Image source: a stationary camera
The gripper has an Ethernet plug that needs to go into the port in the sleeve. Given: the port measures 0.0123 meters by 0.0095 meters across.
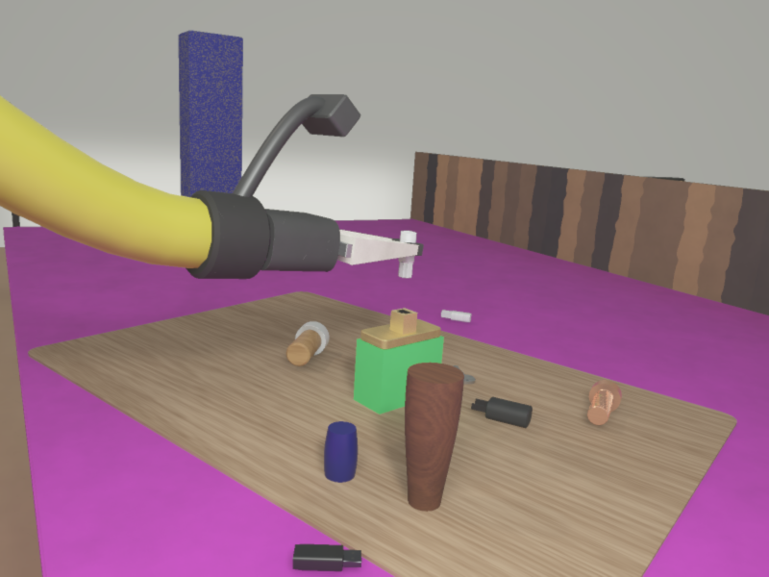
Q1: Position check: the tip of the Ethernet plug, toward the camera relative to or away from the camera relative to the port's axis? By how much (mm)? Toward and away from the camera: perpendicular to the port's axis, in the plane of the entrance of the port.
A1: Unclear from this view: probably between 19.0 mm toward and 4.0 mm toward. A closer look or another angle would help.
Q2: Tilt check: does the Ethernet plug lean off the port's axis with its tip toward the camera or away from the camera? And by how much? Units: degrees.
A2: 2° away
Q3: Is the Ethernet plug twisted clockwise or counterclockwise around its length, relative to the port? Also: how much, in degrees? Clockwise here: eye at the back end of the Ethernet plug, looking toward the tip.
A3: Unclear from this view: probably between 19° clockwise and 20° counterclockwise. A closer look or another angle would help.
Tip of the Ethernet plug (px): [404, 276]
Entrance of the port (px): [404, 311]
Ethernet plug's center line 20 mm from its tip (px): [406, 256]
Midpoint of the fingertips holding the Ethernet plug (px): [411, 247]
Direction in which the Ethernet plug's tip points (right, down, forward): [-0.08, 0.96, 0.28]
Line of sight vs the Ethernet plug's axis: 75°
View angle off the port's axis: 74°
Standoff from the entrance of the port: 38.3 mm
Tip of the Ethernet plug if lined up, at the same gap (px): [407, 274]
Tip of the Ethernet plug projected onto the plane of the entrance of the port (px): [402, 314]
